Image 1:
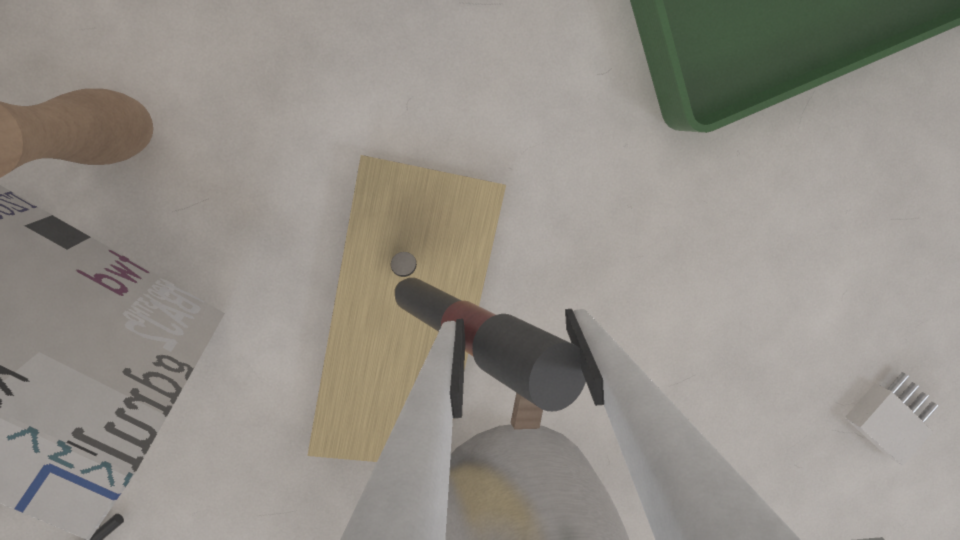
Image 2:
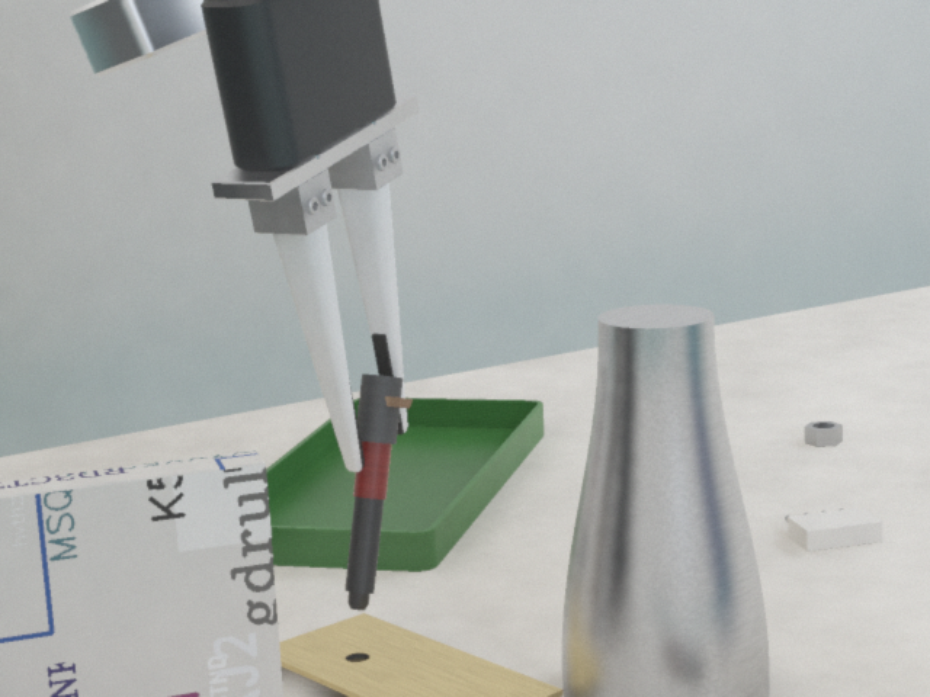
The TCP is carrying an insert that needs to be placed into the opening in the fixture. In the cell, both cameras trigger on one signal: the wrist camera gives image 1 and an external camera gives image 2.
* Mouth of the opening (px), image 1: (403, 264)
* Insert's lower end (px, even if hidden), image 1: (402, 289)
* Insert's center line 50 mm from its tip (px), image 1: (482, 334)
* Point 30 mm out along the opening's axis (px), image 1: (413, 288)
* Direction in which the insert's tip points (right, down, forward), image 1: [-0.49, -0.19, 0.85]
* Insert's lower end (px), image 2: (357, 609)
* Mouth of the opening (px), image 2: (357, 657)
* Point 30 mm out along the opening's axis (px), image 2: (352, 575)
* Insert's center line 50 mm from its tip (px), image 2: (373, 464)
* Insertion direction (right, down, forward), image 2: [0.05, 0.97, 0.22]
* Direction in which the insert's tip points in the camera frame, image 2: [-0.10, 0.99, -0.04]
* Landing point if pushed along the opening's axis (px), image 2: (360, 661)
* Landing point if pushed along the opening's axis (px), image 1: (397, 274)
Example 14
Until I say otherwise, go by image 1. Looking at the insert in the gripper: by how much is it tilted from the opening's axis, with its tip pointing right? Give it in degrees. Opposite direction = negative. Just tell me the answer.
-17
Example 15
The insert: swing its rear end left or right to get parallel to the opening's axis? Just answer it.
Left
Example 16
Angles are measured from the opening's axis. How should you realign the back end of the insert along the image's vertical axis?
Tilt it down
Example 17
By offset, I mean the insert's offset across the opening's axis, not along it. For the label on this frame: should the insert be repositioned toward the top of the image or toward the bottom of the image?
Top
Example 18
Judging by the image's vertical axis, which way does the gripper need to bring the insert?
Up
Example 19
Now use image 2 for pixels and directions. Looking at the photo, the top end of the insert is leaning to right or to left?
right
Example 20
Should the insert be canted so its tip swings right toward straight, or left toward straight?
Right
